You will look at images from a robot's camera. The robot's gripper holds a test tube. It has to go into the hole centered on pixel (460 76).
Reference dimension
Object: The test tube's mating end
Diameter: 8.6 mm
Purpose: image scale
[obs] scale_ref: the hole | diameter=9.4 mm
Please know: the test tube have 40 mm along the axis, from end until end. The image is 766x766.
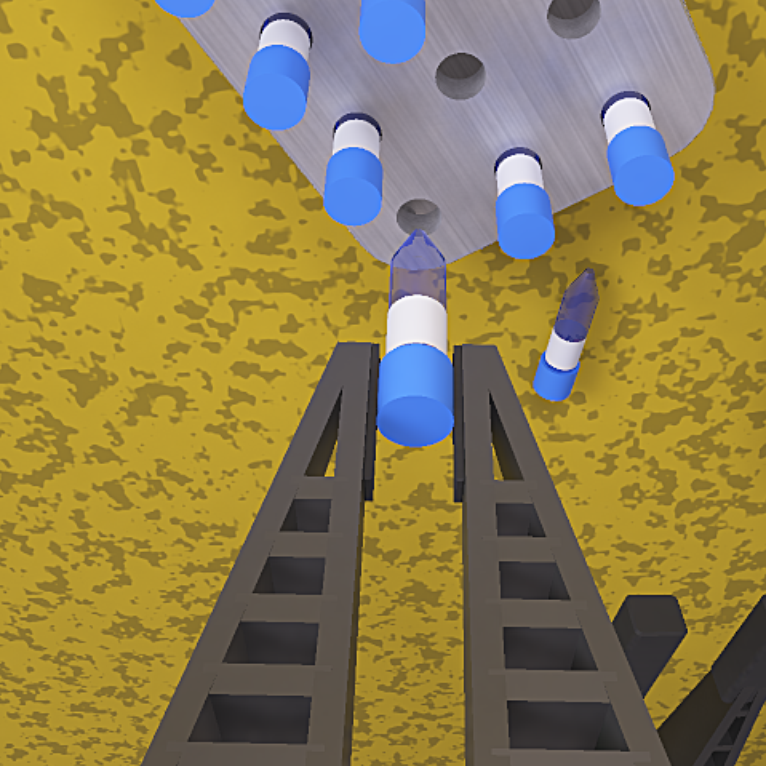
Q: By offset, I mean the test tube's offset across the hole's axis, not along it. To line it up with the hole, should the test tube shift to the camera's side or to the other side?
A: the camera's side
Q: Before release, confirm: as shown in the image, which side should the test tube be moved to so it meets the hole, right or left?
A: Right
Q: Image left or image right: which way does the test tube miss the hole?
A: Image left
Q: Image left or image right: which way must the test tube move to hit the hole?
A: Image right
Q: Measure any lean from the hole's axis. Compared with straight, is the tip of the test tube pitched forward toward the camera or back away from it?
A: The tip is pitched forward toward the camera.
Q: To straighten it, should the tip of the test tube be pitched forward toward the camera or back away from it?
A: The tip should be pitched back away from the camera.
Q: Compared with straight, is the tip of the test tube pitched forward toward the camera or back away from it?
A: The tip is pitched forward toward the camera.
